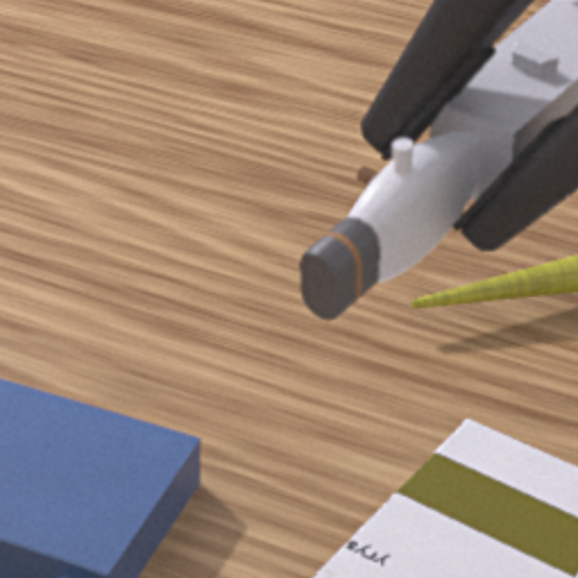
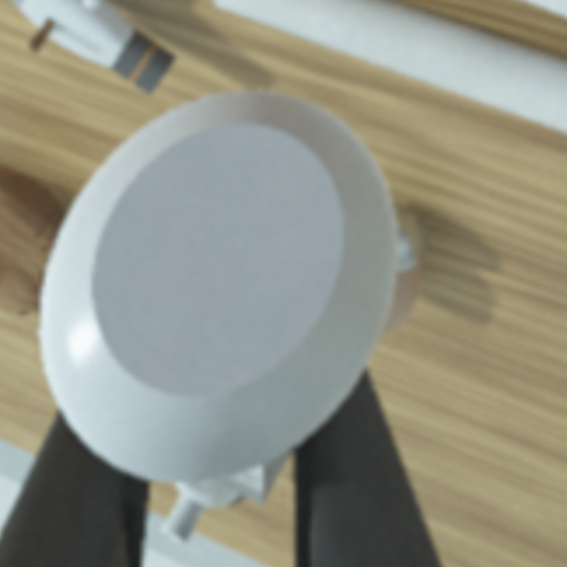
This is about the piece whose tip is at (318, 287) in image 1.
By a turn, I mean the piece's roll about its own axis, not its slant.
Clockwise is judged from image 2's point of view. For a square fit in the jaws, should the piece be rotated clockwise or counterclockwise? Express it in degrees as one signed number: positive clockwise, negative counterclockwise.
-28
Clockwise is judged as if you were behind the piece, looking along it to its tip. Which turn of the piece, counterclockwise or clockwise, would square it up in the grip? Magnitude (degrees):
Counterclockwise, 28°
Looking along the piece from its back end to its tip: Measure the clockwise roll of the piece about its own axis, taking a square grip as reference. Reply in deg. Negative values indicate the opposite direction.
28
